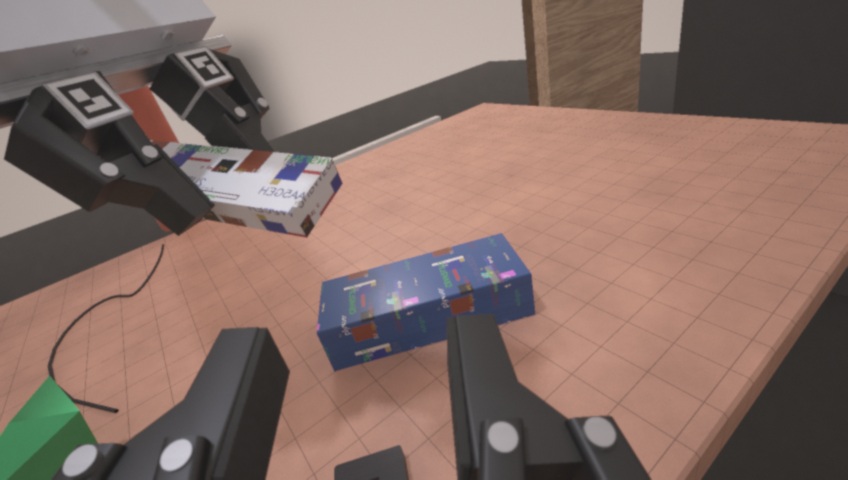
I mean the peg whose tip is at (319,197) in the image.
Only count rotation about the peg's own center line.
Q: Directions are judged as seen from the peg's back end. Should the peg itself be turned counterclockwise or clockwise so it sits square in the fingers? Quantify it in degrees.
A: Counterclockwise, 16.4°
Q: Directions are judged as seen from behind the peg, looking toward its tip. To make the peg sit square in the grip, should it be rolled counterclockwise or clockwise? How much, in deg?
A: Counterclockwise, 16.4°
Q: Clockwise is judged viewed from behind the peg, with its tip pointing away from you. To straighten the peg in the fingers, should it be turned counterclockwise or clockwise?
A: Counterclockwise
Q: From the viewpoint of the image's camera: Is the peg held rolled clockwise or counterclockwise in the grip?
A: Counterclockwise
